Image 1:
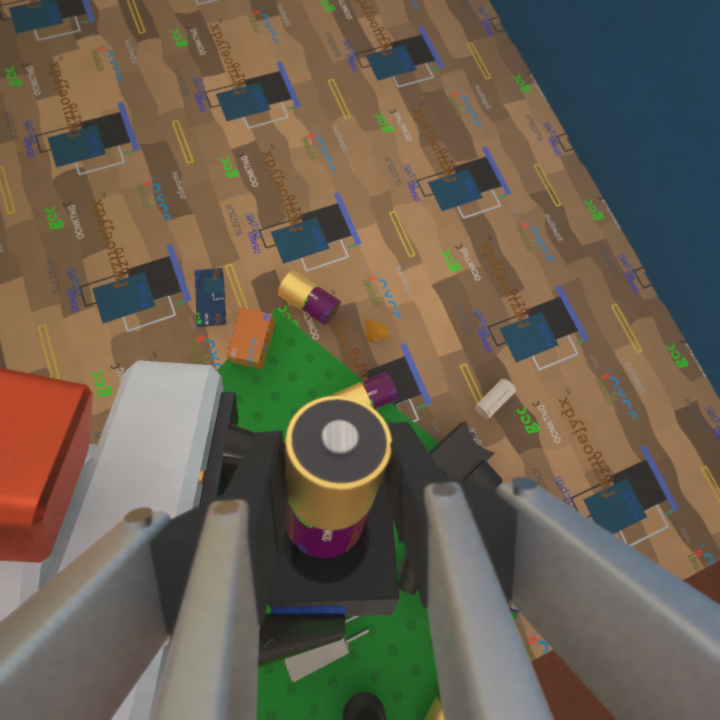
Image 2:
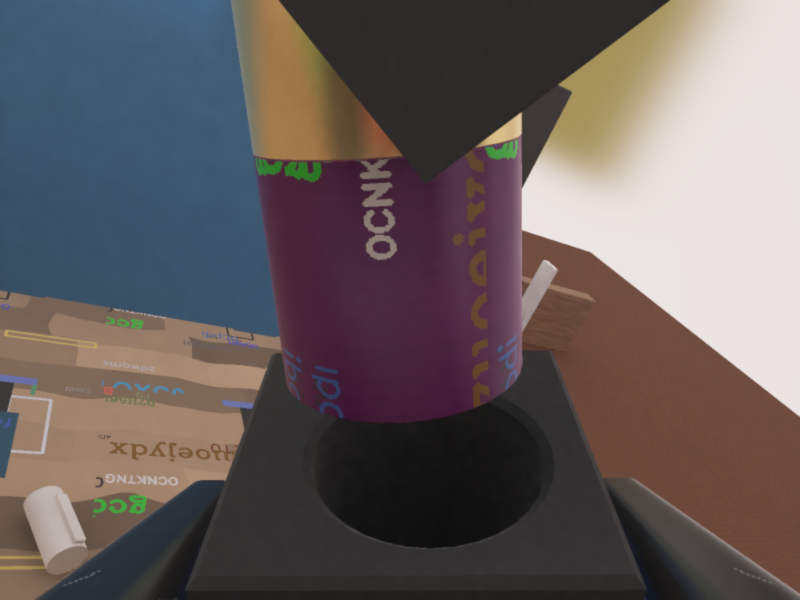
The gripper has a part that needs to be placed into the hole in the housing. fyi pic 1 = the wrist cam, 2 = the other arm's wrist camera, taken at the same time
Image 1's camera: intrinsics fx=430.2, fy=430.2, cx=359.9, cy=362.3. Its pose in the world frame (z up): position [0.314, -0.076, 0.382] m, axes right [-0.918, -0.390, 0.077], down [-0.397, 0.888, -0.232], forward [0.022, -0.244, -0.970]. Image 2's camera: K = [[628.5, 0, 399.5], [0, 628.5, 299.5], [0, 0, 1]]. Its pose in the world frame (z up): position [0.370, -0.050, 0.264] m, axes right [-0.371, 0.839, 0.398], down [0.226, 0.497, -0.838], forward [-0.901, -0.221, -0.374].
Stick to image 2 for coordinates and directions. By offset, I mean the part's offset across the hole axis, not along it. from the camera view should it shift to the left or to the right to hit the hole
to the right

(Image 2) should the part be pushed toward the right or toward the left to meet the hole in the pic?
toward the right

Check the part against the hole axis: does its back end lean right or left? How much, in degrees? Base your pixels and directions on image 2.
Left, 3 deg

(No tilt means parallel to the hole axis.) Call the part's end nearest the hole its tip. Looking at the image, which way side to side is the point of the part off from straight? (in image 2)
Right

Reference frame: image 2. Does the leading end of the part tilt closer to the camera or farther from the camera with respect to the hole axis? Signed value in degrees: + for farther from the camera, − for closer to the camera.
-7

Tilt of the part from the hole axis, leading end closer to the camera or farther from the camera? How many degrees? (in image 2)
Closer, 7 deg
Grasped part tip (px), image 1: (324, 517)
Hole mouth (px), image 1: (327, 536)
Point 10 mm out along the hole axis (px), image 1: (325, 527)
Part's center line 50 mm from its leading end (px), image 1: (339, 438)
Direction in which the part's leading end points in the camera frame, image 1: [-0.13, 0.65, 0.75]
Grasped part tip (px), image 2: (403, 364)
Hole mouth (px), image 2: (427, 449)
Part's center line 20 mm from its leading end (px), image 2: (390, 185)
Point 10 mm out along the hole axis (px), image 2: (427, 380)
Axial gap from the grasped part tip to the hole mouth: 12.3 mm
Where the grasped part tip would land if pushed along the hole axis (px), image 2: (405, 451)
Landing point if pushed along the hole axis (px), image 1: (326, 528)
